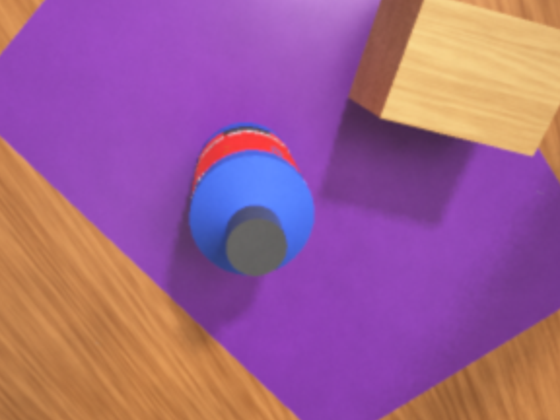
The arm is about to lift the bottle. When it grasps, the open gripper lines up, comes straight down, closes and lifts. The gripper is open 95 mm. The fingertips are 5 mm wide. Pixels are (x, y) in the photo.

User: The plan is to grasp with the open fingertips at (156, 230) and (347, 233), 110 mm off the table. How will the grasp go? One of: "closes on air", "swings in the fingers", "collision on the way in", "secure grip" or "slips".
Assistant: secure grip
